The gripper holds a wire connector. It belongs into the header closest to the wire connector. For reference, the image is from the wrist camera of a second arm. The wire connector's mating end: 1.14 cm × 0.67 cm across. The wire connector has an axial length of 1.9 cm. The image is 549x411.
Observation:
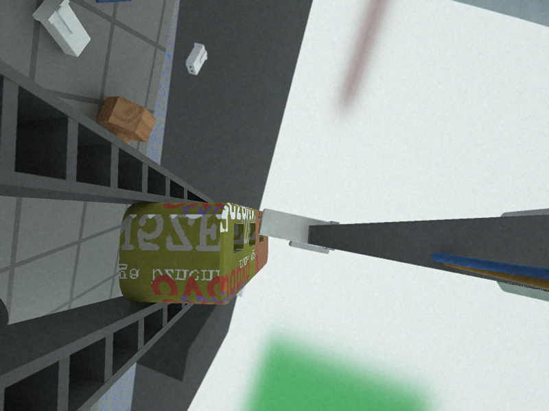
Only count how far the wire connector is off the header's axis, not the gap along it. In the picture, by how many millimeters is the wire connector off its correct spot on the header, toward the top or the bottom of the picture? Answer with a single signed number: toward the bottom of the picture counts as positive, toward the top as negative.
-4.1 mm
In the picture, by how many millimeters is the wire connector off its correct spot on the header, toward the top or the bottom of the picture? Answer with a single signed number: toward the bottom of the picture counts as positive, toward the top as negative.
-4.1 mm
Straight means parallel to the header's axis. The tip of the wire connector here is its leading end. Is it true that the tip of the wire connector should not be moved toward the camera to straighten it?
Yes
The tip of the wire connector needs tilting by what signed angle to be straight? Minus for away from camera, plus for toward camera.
-9°
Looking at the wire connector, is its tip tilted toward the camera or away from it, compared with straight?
toward
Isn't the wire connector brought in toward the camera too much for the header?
No
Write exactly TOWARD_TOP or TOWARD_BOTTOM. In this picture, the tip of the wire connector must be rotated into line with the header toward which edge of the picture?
TOWARD_BOTTOM
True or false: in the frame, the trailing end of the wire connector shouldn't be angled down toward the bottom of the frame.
True
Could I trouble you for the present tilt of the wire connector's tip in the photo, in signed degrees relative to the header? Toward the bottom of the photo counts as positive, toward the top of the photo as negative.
-11°
